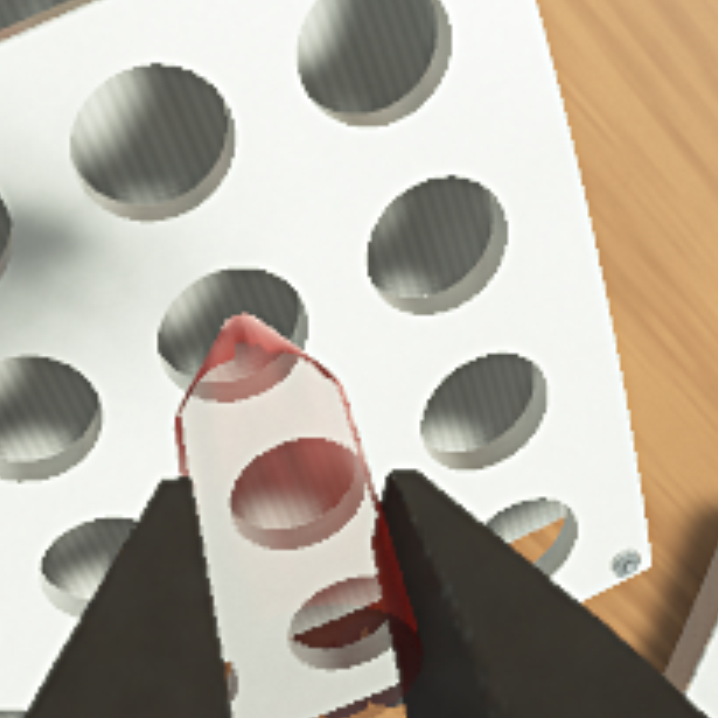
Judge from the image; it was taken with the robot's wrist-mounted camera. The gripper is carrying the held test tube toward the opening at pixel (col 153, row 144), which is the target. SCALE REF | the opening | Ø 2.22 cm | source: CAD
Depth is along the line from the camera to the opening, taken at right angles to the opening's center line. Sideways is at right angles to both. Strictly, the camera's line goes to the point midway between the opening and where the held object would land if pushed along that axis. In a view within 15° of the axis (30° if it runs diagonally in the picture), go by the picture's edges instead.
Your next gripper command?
Swing the held test tube's tail end 6.6° right and 3.8° closer to the camera, pivoting on its tip. Shift the held test tube 14 mm closer to the camera. Then push it straight in.

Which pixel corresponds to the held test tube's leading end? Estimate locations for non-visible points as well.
x=241, y=330

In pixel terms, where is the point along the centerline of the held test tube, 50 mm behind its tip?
x=313, y=671

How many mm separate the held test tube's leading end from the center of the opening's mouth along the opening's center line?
28 mm

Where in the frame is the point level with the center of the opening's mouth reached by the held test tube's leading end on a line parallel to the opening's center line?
x=197, y=230
